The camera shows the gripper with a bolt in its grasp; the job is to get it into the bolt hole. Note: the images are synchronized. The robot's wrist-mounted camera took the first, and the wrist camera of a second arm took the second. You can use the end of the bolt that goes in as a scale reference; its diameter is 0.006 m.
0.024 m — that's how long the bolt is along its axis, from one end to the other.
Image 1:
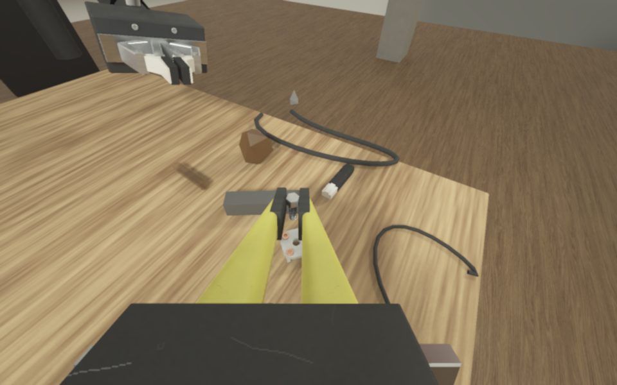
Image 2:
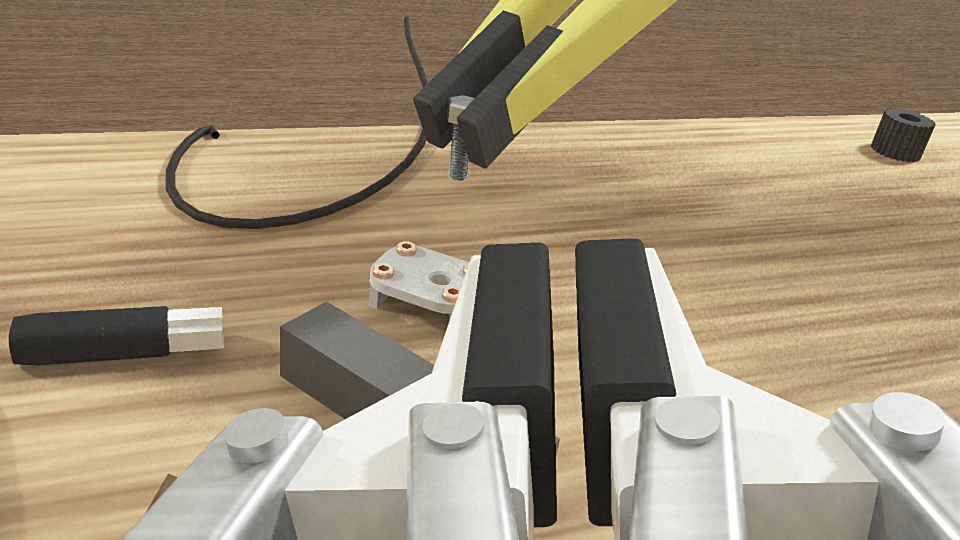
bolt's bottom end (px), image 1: x=292, y=217
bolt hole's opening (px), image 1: x=296, y=241
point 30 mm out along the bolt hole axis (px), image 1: x=295, y=222
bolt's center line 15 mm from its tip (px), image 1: x=292, y=205
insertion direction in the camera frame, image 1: [-0.02, 0.67, 0.75]
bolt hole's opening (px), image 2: x=441, y=277
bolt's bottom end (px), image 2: x=458, y=177
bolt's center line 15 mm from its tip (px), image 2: x=462, y=130
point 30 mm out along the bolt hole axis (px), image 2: x=450, y=195
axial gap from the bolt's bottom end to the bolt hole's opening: 37 mm
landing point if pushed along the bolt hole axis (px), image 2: x=445, y=280
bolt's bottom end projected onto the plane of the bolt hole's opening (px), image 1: x=293, y=241
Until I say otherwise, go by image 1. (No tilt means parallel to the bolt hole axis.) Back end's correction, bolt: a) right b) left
b
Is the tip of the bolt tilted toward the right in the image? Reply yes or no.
no
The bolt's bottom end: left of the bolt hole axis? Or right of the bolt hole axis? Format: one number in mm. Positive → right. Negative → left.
-2
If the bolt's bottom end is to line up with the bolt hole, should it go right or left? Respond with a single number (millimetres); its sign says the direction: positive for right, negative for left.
+2
